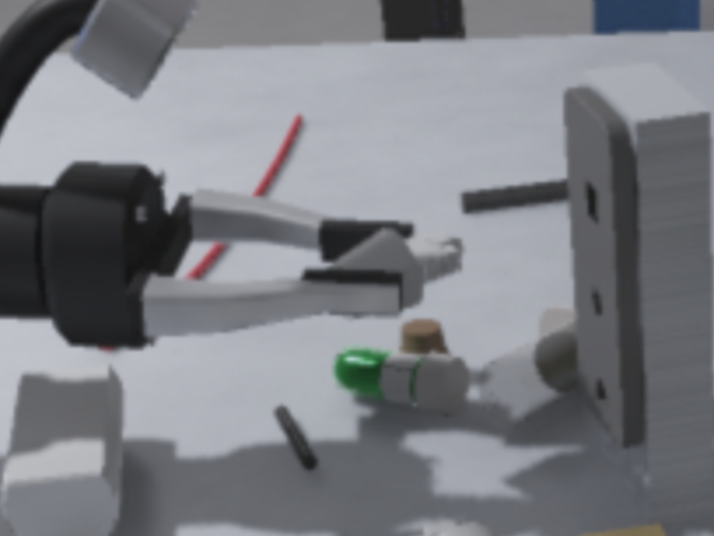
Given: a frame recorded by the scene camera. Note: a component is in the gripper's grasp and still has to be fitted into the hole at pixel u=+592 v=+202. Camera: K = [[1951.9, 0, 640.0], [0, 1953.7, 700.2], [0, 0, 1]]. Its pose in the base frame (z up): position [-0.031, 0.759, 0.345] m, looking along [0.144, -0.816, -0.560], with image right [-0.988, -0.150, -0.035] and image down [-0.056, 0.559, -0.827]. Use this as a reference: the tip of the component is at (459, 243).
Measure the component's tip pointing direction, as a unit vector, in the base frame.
[-0.69, -0.72, 0.10]

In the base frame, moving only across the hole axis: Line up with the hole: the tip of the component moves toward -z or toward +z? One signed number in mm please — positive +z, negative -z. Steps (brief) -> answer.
Move toward the bottom of the picture ≈ -6.5 mm, along [-0.16, 0.32, -0.94]
Move away from the viewer ≈ -69.6 mm, along [0.42, -0.84, -0.35]
z: -6.5 × -0.94 + -69.6 × -0.35 = 30.5 mm
So: 30.5

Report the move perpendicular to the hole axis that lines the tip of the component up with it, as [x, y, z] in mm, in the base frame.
[-27.9, 56.2, 30.7]

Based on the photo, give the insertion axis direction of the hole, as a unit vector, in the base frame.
[-0.90, -0.45, 0.00]

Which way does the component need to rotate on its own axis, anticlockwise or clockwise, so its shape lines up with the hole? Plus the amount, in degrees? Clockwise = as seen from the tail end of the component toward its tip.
Can't tell exactly from this view: somewhere between 47° clockwise and 7° anticlockwise. I'd look again from closer, or from another side.

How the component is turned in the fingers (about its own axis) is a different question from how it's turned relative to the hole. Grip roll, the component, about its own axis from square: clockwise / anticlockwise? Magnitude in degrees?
Can't tell exactly from this view: probably between 13° clockwise and 41° anticlockwise. A closer look or another angle would help.

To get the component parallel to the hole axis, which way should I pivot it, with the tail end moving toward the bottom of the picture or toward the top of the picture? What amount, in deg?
up, 12°

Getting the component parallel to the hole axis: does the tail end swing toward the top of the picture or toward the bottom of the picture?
up

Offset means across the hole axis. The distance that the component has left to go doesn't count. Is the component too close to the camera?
No.

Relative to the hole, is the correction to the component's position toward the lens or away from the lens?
Toward the lens

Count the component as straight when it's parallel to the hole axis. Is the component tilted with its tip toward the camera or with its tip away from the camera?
It's tilted 17° with its tip away from the camera.

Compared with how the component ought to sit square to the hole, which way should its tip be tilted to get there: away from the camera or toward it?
Toward it

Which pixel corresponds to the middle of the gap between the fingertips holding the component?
(407, 268)

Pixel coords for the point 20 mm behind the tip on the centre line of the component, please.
(408, 265)

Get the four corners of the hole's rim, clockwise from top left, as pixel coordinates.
(586, 179), (596, 190), (597, 225), (587, 213)

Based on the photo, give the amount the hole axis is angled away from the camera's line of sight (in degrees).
75°

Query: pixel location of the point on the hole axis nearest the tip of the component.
(500, 215)

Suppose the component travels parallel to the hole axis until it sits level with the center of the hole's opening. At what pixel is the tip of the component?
(542, 231)

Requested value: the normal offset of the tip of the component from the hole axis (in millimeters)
69.9 mm
